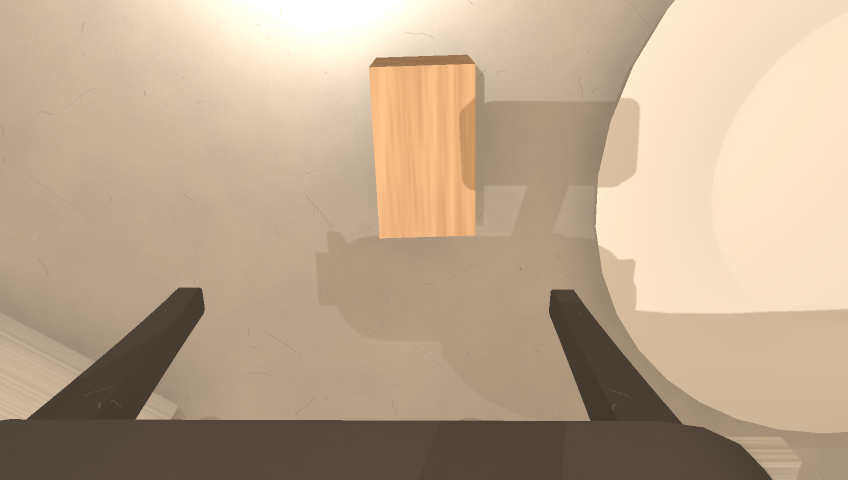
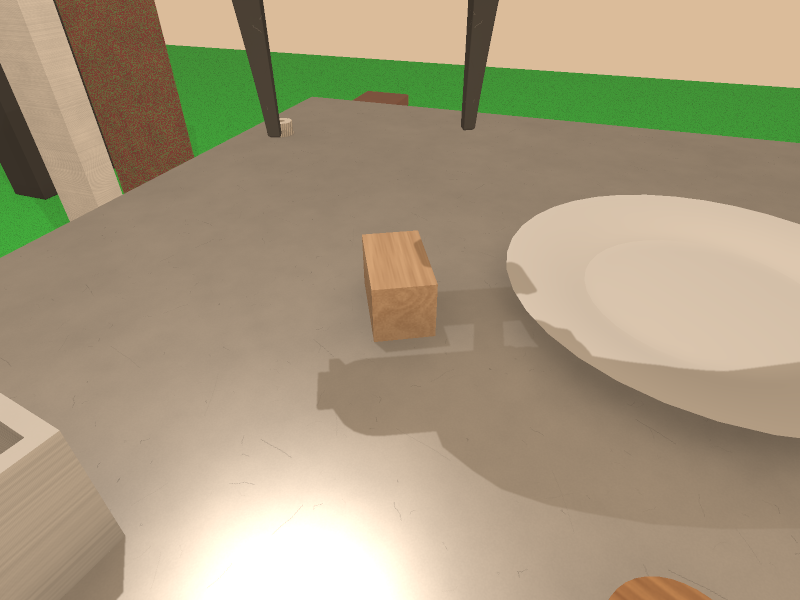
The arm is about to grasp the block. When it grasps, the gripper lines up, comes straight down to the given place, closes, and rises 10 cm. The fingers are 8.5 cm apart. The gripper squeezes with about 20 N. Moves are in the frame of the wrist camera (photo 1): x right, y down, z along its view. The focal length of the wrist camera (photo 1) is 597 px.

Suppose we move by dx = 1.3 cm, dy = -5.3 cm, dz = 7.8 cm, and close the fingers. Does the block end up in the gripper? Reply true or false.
true

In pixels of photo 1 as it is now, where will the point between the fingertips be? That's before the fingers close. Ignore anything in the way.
[426, 139]
